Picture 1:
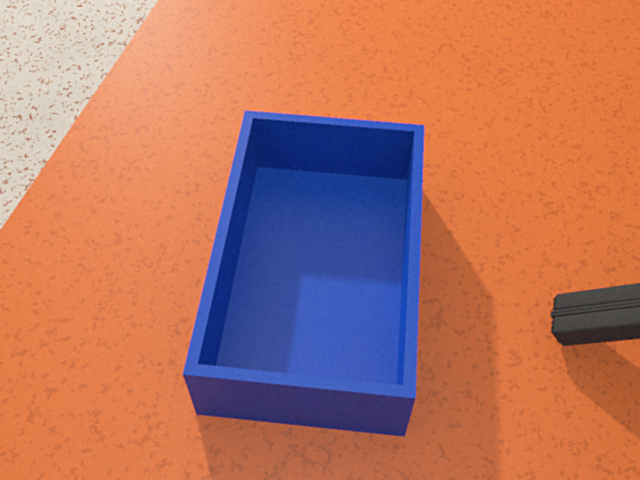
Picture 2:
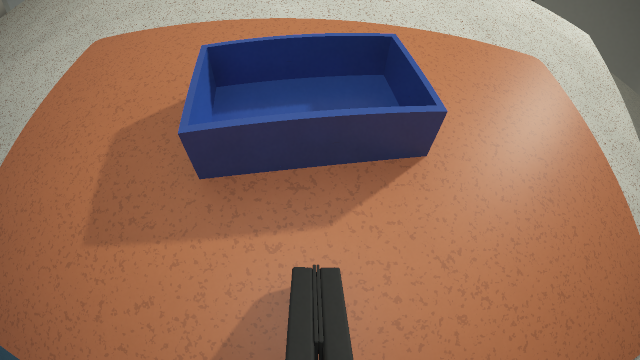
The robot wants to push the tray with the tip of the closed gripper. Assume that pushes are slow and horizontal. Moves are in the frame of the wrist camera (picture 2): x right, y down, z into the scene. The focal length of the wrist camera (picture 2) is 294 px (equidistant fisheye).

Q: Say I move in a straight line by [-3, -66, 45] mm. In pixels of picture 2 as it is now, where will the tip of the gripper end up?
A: [310, 125]

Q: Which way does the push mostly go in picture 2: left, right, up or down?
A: up

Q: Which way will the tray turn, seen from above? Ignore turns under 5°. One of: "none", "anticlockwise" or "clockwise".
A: none
